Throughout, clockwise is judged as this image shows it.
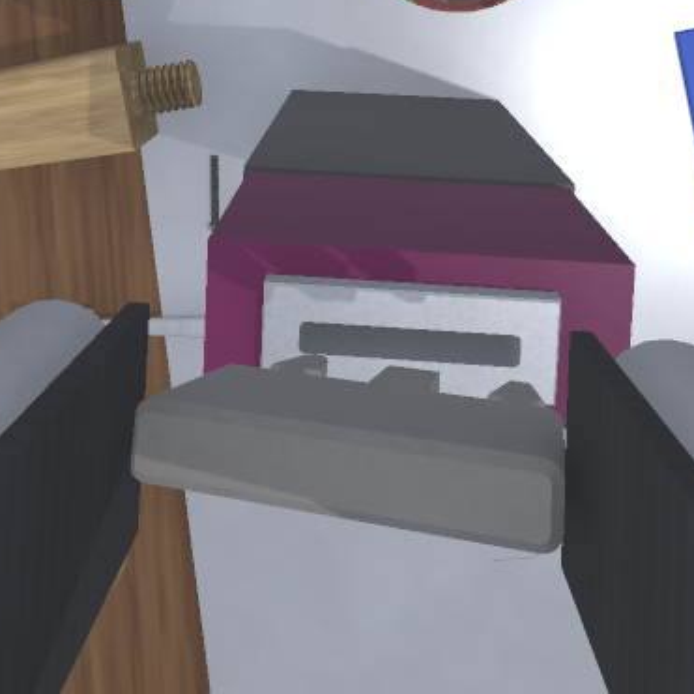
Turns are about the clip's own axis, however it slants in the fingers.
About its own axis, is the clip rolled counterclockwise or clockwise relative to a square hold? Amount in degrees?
1.7° clockwise
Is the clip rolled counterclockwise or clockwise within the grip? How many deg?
1.7° clockwise
